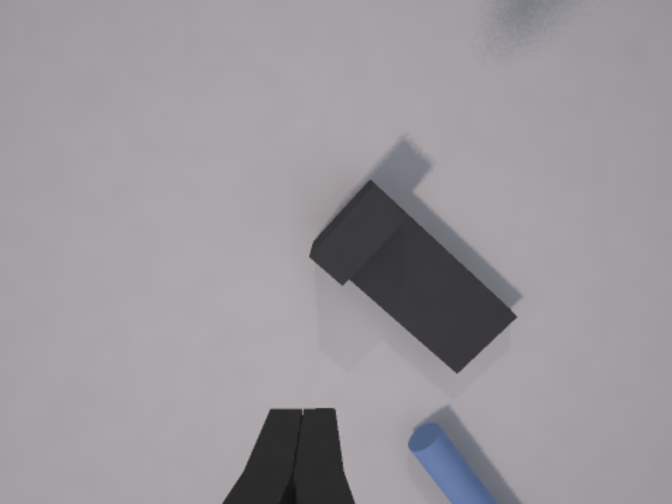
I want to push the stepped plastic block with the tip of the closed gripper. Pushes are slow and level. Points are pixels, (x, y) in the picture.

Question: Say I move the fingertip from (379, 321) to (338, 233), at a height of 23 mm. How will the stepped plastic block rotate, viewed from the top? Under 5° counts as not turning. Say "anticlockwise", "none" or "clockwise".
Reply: clockwise
